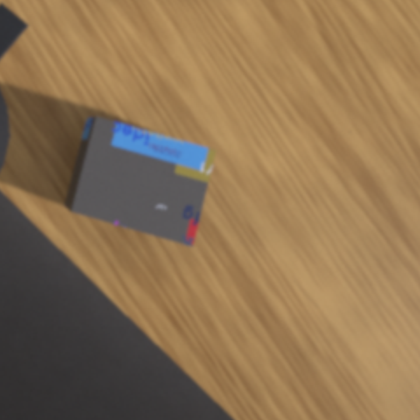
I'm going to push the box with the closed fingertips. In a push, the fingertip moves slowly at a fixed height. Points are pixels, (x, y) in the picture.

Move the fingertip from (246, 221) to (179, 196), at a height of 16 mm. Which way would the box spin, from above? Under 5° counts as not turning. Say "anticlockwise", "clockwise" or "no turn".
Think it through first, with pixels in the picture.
In the picture, it goes mostly left.
The center of mass is at (137, 179).
The push's line passes through the center of mass.
Pushing left, through the center of mass, slides it with almost no turn.
Answer: no turn
